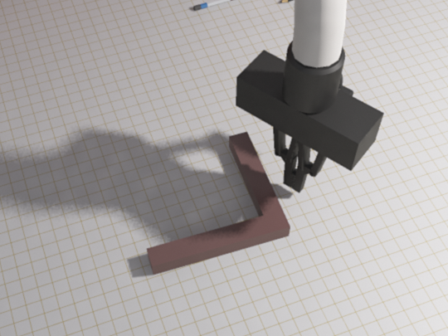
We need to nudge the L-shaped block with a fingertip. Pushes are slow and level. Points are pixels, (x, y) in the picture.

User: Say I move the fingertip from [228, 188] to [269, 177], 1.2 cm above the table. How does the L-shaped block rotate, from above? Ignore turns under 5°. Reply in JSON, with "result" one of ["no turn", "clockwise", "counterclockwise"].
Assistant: {"result": "clockwise"}

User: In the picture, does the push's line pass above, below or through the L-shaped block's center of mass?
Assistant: Above it

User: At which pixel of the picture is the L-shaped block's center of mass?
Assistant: [234, 213]

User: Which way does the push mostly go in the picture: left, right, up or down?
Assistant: right
